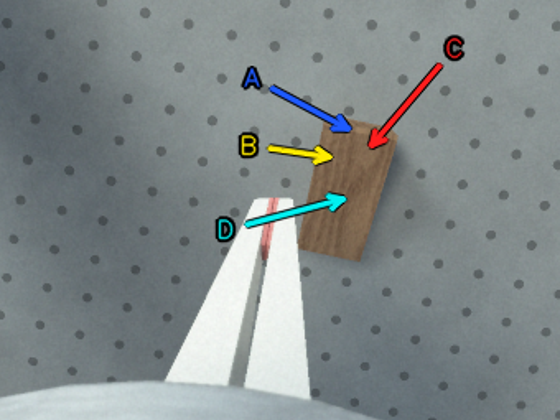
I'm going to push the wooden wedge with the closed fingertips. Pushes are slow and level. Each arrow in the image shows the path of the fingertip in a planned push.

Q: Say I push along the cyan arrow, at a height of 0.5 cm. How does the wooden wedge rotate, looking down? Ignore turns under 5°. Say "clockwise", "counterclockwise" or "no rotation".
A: counterclockwise
